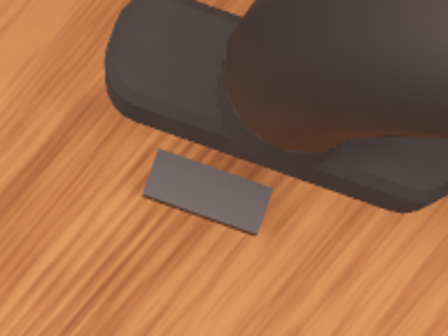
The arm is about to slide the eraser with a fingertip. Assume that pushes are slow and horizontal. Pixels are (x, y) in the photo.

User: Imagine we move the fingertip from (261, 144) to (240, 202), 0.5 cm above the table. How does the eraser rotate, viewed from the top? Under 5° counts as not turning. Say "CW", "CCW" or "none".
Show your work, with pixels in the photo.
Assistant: In the photo, it goes mostly down.
The center of mass is at (207, 192).
The push's line passes right of the center of mass.
Pushing down, right of the center of mass, turns it clockwise.
Answer: CW
